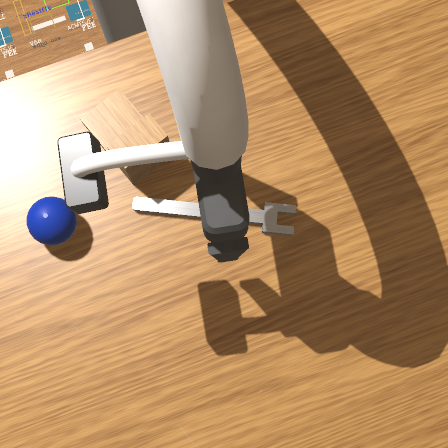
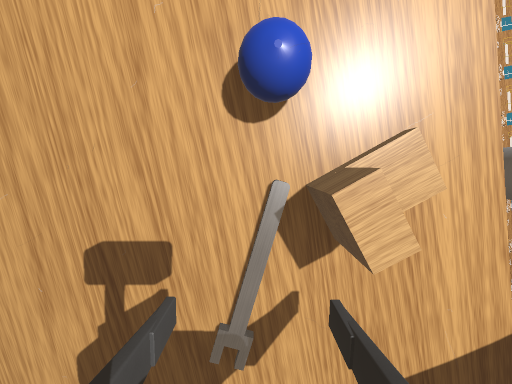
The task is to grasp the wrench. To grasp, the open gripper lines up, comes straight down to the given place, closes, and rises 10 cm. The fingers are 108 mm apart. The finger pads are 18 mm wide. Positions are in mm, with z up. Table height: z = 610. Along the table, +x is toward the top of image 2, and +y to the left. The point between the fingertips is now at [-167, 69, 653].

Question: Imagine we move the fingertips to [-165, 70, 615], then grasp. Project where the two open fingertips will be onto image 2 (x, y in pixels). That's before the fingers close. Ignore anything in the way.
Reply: [190, 280] and [314, 282]

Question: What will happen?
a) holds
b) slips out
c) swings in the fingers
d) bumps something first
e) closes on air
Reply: a
